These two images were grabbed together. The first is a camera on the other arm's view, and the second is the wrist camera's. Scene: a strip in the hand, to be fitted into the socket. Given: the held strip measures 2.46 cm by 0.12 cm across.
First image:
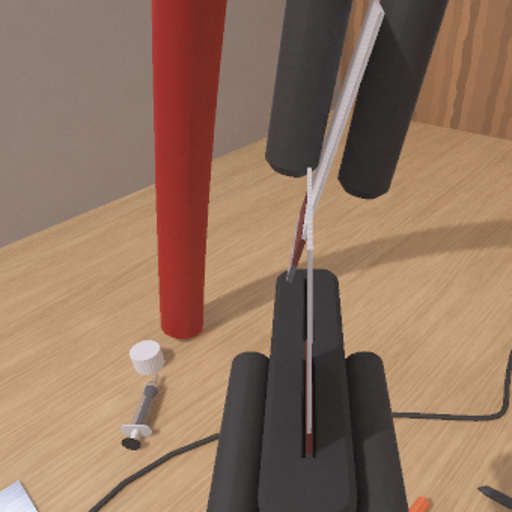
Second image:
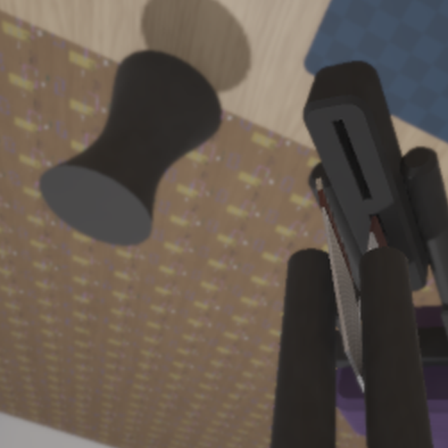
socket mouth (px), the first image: (308, 306)
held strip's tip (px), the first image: (293, 251)
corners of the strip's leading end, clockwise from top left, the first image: (295, 225), (300, 226), (291, 282), (285, 281)
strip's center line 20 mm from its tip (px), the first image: (323, 163)
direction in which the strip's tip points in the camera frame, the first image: [-0.30, 0.68, 0.67]
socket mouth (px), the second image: (353, 162)
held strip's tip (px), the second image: (332, 217)
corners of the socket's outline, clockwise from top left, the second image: (332, 121), (342, 120), (372, 198), (363, 199)
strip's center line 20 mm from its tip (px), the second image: (343, 280)
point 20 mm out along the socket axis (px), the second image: (340, 220)
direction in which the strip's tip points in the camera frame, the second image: [-0.14, -0.69, 0.71]
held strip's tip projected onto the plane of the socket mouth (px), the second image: (343, 170)
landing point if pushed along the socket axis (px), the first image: (295, 311)

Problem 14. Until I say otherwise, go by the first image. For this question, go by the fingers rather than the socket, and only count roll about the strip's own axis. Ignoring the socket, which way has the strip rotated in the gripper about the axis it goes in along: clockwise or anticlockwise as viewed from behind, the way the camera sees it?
anticlockwise

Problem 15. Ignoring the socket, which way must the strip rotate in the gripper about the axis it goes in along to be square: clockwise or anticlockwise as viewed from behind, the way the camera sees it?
clockwise

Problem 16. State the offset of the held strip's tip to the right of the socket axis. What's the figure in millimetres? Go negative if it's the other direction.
-3.4

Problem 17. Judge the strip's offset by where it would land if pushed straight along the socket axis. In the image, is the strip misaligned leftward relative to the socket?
Yes

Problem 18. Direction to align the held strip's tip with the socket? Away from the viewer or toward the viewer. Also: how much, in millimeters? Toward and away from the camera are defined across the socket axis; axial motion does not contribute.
2.1 mm away

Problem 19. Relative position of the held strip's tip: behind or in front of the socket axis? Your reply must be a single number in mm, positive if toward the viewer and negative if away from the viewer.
2.1

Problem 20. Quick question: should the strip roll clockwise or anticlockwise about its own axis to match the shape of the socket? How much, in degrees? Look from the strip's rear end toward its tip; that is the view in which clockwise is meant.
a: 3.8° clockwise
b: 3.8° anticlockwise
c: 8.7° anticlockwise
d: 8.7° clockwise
b

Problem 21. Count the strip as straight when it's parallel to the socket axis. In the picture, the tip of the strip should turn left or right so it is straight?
right

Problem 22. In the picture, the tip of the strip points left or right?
left
